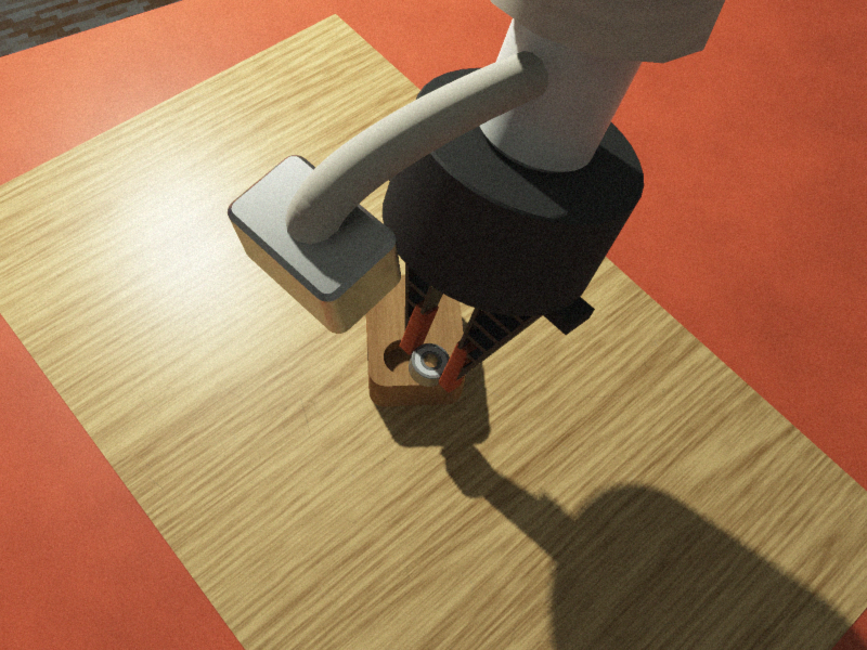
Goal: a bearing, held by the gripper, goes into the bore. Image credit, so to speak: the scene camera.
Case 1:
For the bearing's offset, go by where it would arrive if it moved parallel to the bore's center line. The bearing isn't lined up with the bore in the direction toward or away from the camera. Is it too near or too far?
Too near

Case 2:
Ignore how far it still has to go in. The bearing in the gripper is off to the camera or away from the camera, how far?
To the camera, 10.0 mm.

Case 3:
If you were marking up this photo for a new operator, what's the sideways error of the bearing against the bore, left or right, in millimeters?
Right, 11.2 mm

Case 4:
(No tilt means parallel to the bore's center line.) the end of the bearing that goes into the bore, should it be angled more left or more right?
right

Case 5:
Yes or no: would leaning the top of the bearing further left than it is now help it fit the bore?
yes
